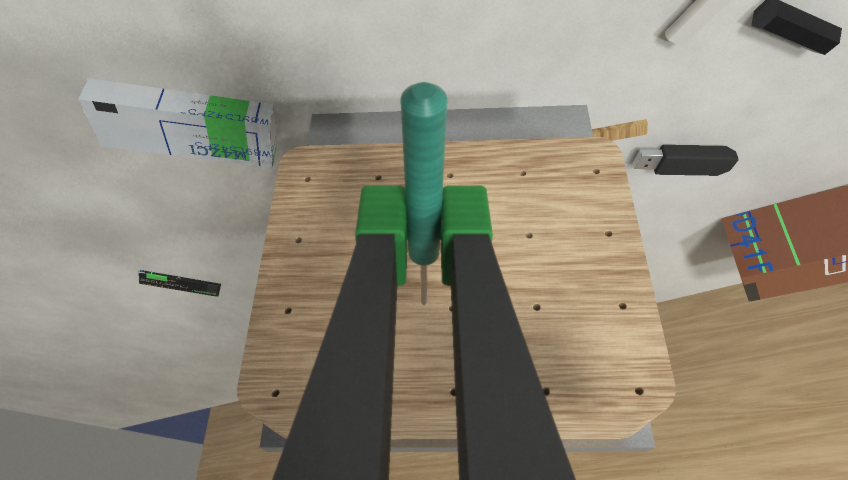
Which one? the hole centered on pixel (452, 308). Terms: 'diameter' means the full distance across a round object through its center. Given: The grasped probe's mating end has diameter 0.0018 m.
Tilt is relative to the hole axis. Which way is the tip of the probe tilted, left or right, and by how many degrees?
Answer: Left, 3 degrees
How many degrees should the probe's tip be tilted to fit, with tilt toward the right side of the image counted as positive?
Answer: 3°
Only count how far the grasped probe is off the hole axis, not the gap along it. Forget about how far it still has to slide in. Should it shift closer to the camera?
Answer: No
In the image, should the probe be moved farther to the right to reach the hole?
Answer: Yes
